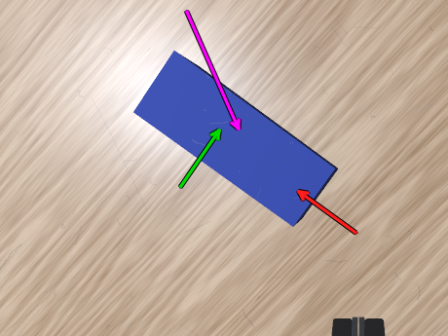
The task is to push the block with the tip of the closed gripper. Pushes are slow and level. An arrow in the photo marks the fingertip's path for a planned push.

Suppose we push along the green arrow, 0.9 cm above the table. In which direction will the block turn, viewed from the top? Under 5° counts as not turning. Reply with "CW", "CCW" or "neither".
CW
